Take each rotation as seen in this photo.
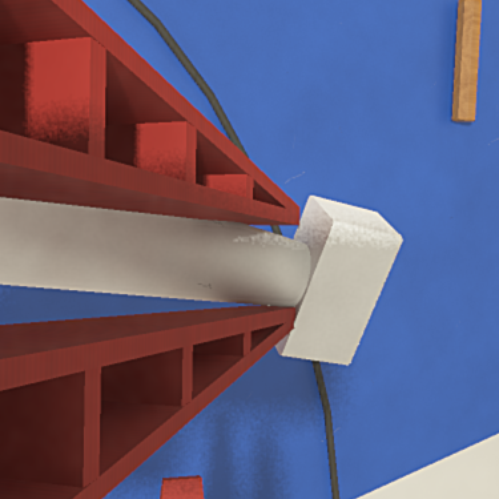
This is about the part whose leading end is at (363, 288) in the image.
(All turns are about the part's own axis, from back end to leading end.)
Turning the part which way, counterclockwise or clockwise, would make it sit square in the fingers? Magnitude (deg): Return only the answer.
26° counterclockwise
